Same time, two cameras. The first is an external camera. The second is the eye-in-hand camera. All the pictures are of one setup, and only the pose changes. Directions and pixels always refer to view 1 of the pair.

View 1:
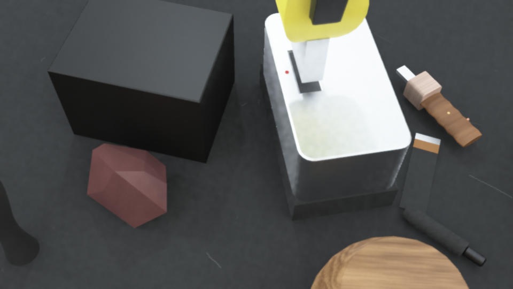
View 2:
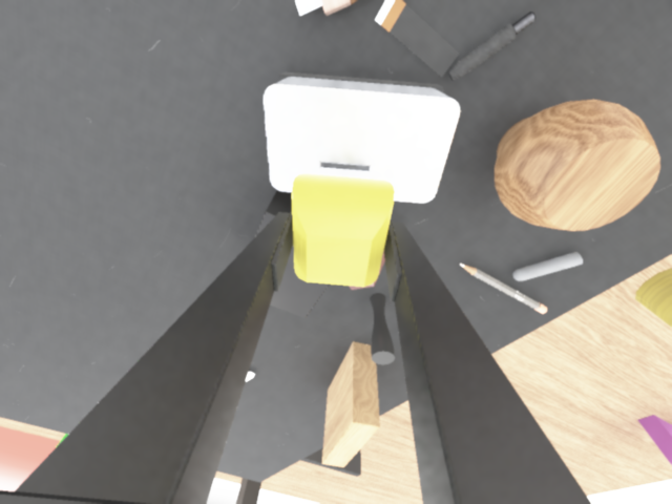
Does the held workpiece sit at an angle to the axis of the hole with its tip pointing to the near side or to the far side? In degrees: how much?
0°
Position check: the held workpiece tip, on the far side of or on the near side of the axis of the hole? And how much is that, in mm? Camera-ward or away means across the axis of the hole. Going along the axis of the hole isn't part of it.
0.0 mm
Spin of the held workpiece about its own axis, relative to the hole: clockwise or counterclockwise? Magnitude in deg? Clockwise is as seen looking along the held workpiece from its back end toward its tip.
0°
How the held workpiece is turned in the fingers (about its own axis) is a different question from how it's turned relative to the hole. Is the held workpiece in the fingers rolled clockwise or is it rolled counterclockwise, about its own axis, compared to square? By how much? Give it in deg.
0°

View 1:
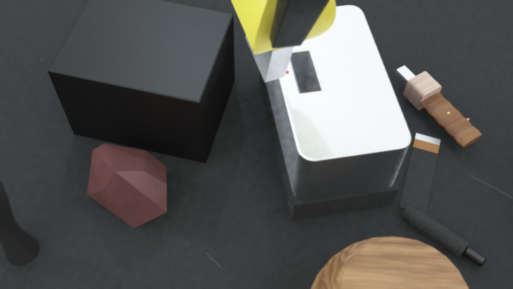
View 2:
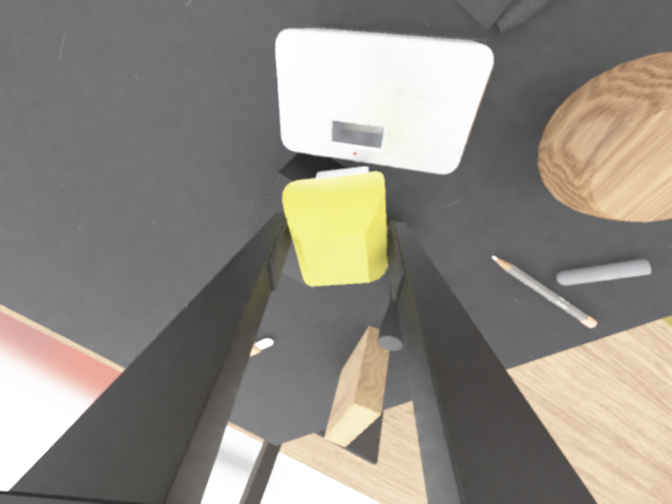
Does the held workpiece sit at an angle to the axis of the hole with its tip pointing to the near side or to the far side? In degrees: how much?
far side, 10°
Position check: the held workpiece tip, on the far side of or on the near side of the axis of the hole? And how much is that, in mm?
near side, 2.2 mm
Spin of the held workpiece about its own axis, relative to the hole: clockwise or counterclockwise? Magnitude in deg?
counterclockwise, 12°
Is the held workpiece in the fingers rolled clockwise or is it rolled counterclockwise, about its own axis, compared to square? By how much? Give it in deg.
counterclockwise, 12°

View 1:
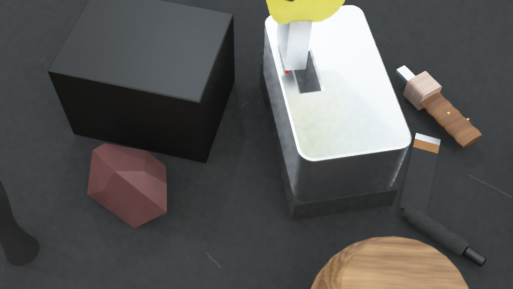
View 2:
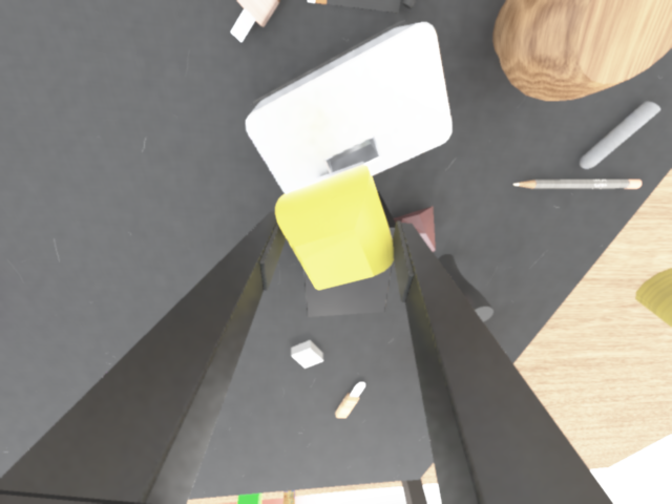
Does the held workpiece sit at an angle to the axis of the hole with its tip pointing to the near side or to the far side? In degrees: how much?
near side, 8°
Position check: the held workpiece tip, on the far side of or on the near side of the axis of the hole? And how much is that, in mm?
far side, 6.4 mm
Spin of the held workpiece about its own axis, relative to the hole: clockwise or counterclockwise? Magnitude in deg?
clockwise, 2°
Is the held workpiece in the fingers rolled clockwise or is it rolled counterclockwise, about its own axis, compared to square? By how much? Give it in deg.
counterclockwise, 25°

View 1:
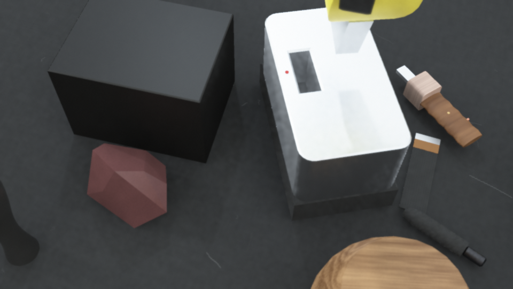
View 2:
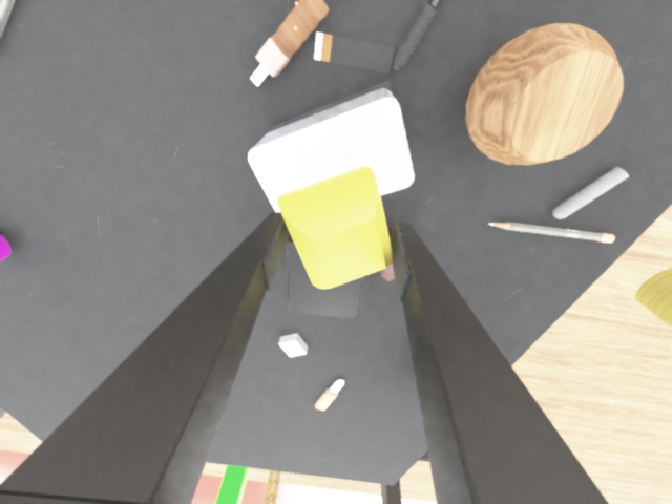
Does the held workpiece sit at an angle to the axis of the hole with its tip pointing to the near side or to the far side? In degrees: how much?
far side, 14°
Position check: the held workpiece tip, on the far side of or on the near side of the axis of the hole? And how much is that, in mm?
far side, 4.0 mm
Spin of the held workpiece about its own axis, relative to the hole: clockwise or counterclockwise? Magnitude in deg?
clockwise, 4°
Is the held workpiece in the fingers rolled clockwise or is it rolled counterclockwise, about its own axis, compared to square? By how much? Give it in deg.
counterclockwise, 21°

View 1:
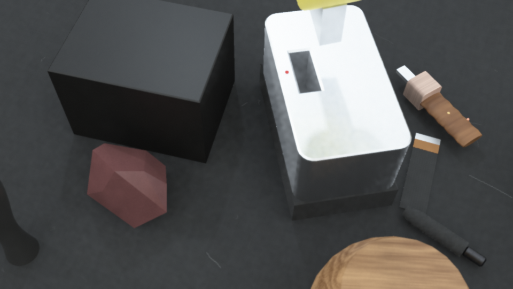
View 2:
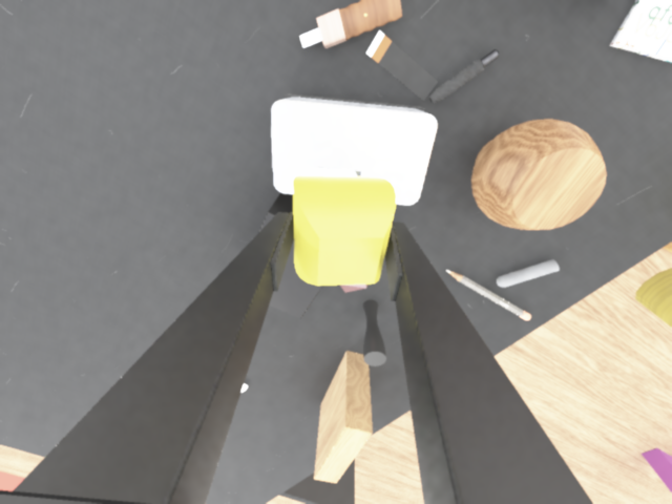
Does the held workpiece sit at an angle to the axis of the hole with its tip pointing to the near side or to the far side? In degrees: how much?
far side, 11°
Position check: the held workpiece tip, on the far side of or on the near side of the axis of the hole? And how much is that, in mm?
far side, 7.8 mm
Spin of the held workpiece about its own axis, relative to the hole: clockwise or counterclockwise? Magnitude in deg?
counterclockwise, 1°
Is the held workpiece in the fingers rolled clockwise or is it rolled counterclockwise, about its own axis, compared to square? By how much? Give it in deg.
clockwise, 1°

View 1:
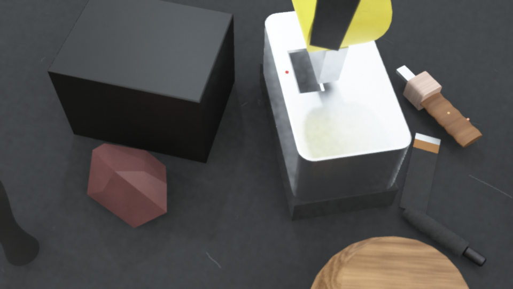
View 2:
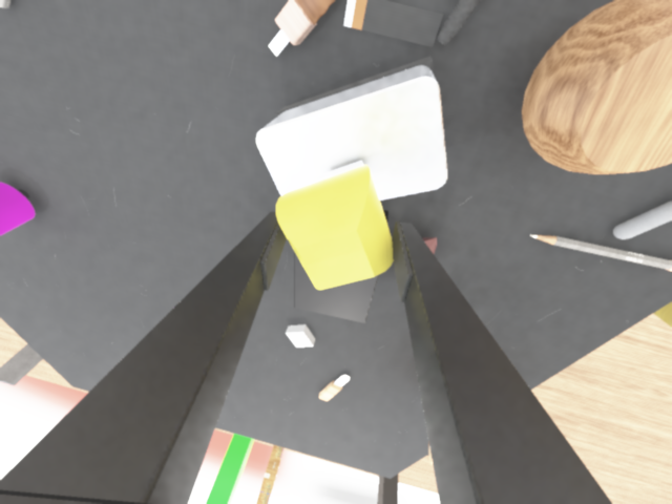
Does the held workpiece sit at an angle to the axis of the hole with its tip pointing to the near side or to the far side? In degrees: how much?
far side, 9°
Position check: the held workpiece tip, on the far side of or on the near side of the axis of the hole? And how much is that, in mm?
far side, 2.4 mm
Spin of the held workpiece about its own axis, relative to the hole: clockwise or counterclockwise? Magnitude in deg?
counterclockwise, 3°
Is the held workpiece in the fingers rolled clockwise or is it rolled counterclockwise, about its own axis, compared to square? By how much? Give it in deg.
counterclockwise, 24°
